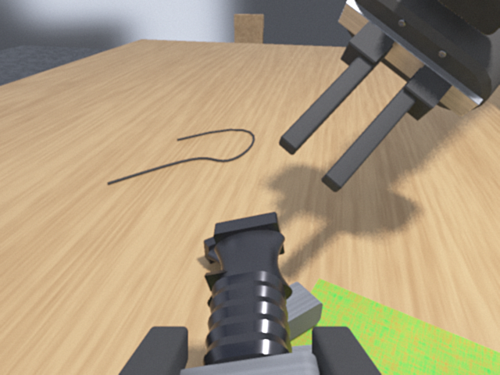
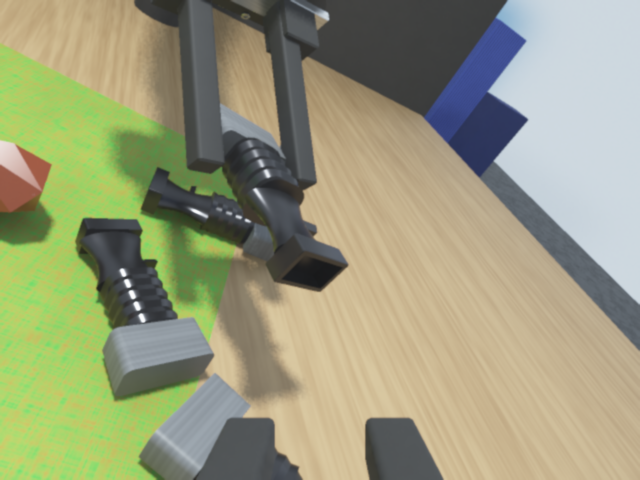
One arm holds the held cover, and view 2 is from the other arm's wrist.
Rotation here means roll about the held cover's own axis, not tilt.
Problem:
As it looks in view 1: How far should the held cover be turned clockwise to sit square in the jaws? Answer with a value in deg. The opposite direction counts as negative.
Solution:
13.4

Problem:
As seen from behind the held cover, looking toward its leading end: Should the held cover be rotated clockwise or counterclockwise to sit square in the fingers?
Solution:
clockwise

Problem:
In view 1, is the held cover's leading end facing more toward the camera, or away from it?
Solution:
away

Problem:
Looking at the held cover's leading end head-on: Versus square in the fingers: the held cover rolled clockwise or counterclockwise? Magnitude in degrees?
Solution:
clockwise, 13.4°

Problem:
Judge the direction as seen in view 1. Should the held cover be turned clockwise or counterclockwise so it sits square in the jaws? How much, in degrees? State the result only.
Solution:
clockwise, 13.4°
